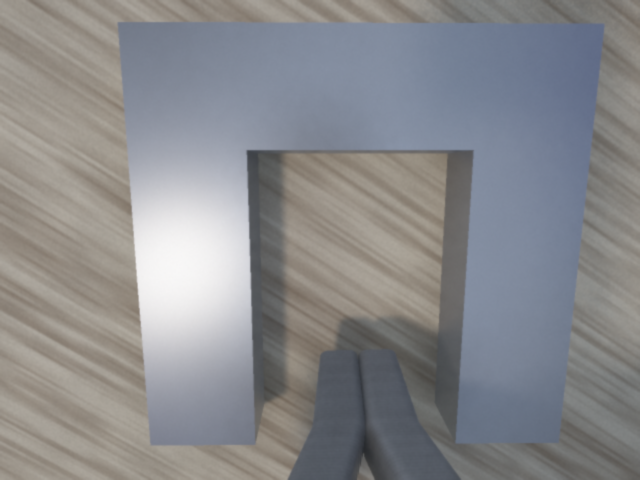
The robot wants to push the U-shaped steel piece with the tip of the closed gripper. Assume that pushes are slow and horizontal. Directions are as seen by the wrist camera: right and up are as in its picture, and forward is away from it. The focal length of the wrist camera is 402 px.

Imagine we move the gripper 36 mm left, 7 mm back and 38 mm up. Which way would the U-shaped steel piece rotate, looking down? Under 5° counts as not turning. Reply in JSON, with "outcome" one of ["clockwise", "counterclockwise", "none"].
{"outcome": "clockwise"}
